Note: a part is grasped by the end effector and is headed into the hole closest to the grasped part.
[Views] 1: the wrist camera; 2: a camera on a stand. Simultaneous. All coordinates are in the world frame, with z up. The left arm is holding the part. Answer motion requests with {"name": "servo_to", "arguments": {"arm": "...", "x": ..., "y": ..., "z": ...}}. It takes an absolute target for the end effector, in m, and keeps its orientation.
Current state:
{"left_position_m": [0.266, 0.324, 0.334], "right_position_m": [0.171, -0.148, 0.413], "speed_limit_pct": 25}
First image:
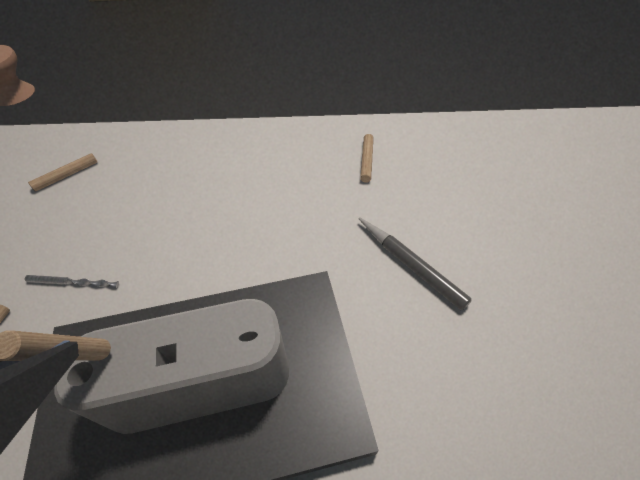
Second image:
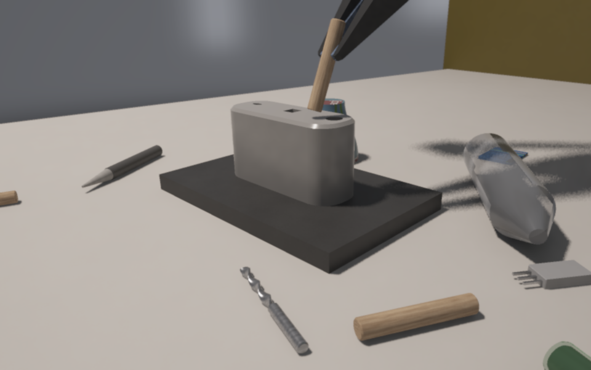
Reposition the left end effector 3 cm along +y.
{"name": "servo_to", "arguments": {"arm": "left", "x": 0.266, "y": 0.354, "z": 0.334}}
